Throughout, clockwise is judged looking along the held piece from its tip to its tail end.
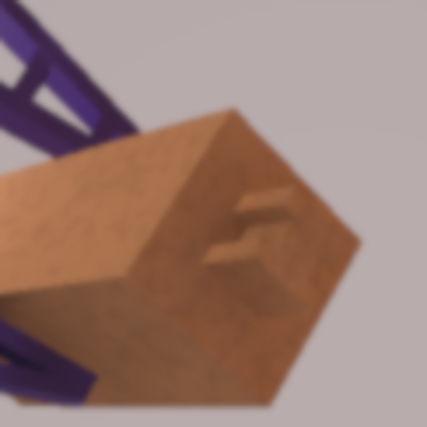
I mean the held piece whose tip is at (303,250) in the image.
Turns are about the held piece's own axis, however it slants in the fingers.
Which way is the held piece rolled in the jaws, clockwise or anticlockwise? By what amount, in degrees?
Clockwise, 4.5 deg
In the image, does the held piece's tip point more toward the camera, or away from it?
Toward
